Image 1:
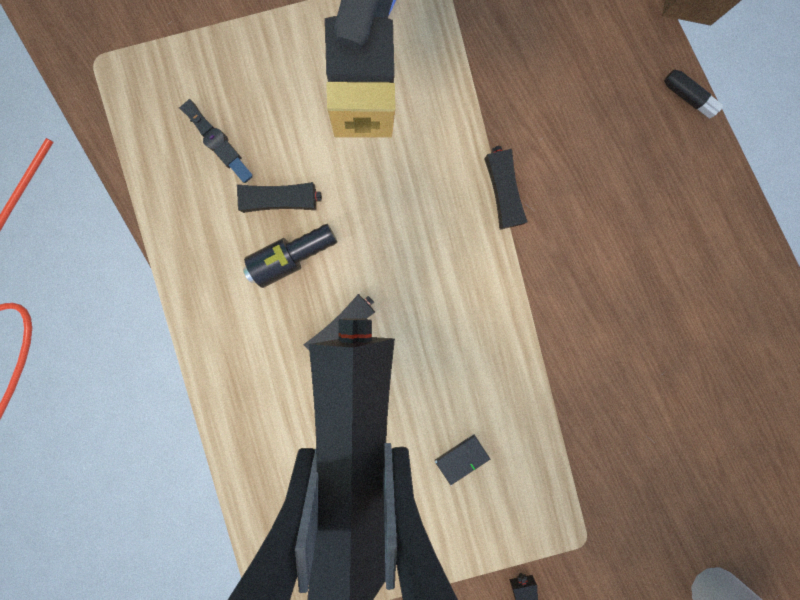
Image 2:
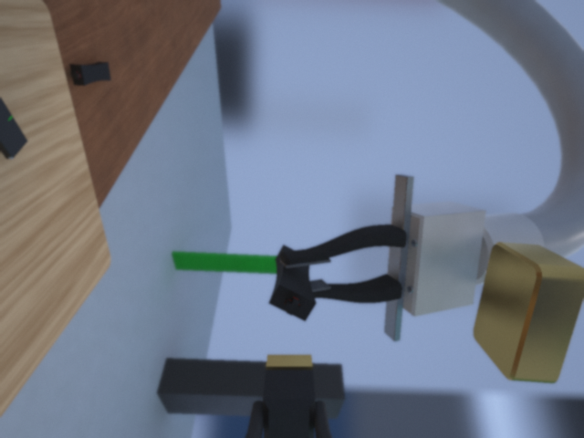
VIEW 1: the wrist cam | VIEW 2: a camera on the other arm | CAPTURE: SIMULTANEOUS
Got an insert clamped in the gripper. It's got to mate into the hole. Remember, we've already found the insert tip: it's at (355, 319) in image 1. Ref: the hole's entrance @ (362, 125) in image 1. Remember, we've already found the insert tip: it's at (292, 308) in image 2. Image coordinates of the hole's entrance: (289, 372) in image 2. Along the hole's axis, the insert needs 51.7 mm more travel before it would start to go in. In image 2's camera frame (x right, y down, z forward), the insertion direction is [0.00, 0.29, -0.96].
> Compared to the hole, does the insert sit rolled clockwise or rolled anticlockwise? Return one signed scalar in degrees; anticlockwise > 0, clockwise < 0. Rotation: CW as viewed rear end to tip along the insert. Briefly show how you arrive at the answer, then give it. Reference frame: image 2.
Across its tip, its midline runs from (285, 305) to (298, 311)
Matched to the hole, that would run from (284, 308) to (299, 308)
So it's rolled about 28° anticlockwise
Answer: 28
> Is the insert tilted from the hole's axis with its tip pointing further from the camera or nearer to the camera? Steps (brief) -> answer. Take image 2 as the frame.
Tip at (292, 308)
50 mm back along its center line: (292, 271)
If it were straight, that would be at (292, 268)
The difference has a component of 2.9 px further from the camera
At about 1.38 px/mm, that's 2.9 / 1.38 = 2.1 mm
Its rear end leans asin(2.1 / 50) = 2° that way, so its tip points nearer to the camera
Answer: nearer
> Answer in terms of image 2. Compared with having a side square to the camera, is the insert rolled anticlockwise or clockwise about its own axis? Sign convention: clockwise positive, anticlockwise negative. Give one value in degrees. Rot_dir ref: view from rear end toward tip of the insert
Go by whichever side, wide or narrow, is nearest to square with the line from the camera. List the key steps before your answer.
Across its tip, its midline runs from (285, 305) to (298, 311)
Square to the camera, that would run from (284, 308) to (299, 308)
So it's rolled about 28° anticlockwise
Answer: -28
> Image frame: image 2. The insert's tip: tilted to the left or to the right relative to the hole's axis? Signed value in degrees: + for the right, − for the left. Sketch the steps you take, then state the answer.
Tip at (292, 308)
50 mm back along its center line: (292, 271)
If it were straight, that would be at (292, 268)
The difference has a component of 0.6 px to the right
At about 1.51 px/mm, that's 0.6 / 1.51 = 0.4 mm
Its rear end leans asin(0.4 / 50) = 0° that way
Answer: 0
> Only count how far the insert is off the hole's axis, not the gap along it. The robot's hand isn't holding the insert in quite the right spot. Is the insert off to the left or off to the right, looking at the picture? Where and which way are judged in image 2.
It's off to the right.
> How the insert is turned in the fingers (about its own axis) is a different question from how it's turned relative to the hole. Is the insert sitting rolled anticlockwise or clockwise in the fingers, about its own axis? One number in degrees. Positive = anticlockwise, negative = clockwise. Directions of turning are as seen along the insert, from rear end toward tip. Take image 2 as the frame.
28
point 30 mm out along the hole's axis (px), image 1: (365, 238)
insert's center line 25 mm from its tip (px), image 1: (354, 412)
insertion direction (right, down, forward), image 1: [-0.03, -1.00, -0.02]
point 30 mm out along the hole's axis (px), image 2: (289, 326)
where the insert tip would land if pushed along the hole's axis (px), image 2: (292, 379)
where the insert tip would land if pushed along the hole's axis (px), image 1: (349, 123)
